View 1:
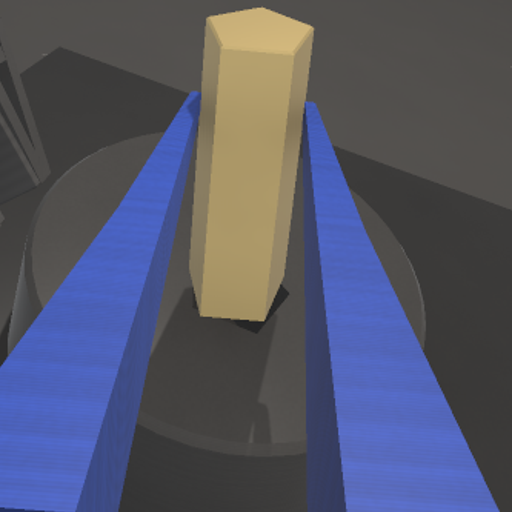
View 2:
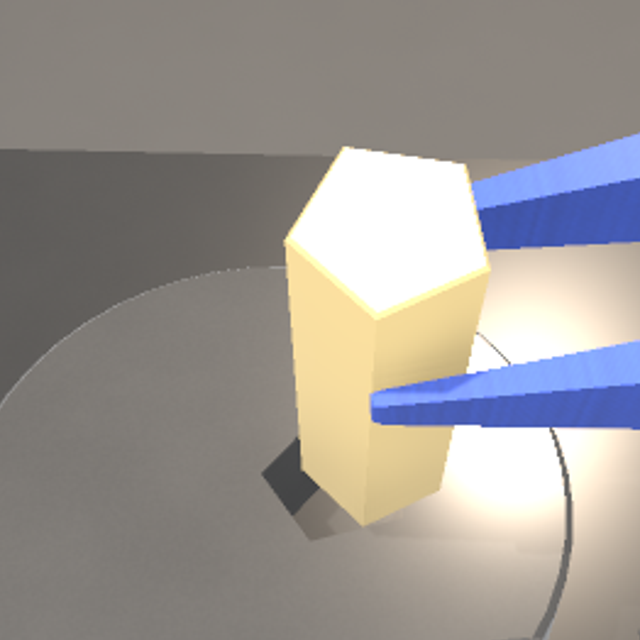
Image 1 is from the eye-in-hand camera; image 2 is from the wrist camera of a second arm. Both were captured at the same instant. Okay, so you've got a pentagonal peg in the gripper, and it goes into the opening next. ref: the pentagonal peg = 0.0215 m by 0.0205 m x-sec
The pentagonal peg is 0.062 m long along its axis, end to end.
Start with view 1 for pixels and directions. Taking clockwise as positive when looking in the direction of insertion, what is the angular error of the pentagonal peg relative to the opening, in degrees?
-12°
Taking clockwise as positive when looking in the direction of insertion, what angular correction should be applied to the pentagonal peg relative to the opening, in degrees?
12°
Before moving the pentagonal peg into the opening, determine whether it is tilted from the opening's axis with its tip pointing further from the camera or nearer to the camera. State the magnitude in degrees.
2° further
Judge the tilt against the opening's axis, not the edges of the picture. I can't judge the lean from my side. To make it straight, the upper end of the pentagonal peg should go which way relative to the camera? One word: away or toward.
away
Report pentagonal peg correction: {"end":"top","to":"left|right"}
{"end":"top","to":"right"}
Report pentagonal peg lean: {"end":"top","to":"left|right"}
{"end":"top","to":"left"}
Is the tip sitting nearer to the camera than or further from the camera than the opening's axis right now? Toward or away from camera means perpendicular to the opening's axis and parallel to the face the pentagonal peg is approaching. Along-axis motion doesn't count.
nearer
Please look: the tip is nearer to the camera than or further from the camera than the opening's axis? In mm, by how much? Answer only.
5.6 mm nearer
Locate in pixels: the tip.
(235,285)
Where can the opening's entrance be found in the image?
(237,286)
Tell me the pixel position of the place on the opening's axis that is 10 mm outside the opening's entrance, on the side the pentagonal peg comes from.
(247,252)
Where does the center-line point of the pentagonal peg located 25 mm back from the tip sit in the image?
(244,190)
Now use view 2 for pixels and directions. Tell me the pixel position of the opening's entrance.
(339,475)
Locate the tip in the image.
(374,460)
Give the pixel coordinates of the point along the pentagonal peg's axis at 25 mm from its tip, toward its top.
(379,387)
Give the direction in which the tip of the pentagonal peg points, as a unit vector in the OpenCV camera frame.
[-0.03, 0.36, 0.93]
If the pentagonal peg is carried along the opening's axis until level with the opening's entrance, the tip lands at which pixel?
(374,478)
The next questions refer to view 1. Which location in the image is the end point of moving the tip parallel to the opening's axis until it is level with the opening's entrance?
(229,304)
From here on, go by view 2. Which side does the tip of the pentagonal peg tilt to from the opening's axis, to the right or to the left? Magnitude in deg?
2° left
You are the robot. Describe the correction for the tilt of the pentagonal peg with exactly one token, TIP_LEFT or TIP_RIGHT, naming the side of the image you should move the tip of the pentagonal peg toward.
TIP_RIGHT
